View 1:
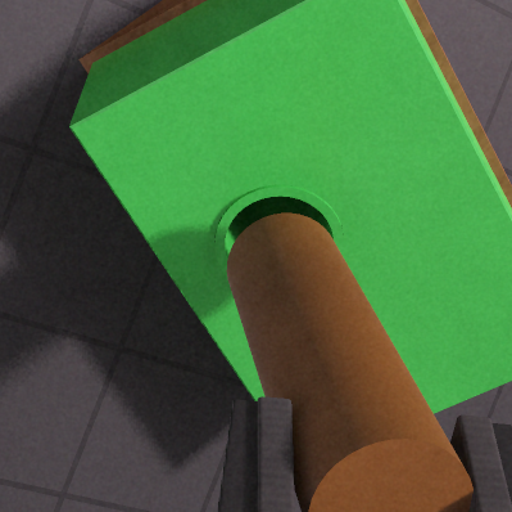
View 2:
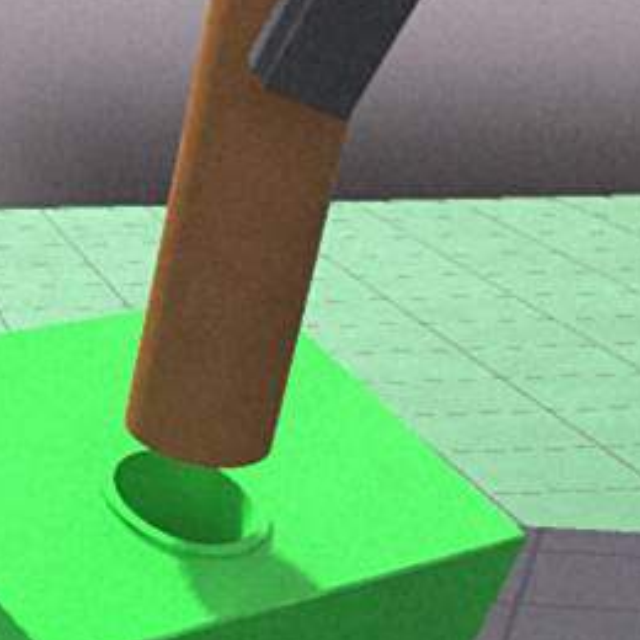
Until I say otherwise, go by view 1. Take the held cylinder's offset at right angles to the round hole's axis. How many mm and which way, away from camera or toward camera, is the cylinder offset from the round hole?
2.0 mm toward the camera.

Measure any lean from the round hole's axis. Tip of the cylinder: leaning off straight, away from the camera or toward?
Away

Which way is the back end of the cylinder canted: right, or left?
It's canted right.

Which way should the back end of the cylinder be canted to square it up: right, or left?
It should be canted left.

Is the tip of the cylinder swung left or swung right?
It's swung left.
